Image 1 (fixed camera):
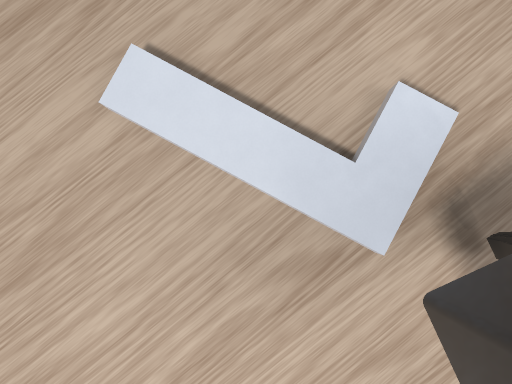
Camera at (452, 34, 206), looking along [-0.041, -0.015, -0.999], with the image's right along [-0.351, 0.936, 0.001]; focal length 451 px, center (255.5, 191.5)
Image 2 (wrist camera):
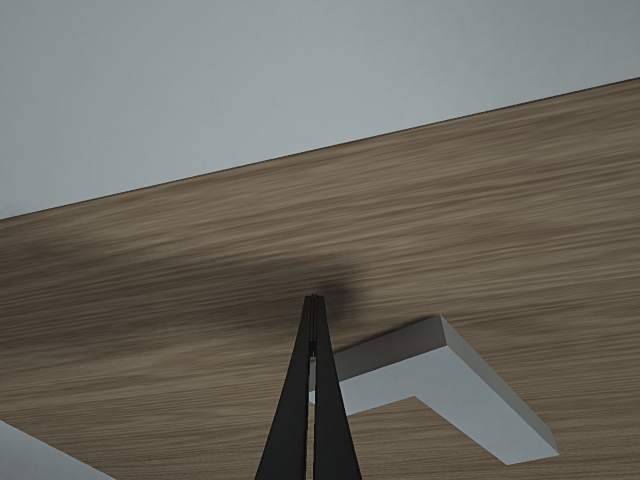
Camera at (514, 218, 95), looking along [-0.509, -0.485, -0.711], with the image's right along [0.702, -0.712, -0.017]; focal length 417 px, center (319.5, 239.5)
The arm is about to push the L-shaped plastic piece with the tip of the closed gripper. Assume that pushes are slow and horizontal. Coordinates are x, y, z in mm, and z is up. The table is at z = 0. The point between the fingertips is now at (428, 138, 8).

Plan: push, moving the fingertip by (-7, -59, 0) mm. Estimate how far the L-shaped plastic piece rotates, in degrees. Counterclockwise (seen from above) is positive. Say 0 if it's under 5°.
0

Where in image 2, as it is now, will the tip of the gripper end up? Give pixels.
(402, 370)
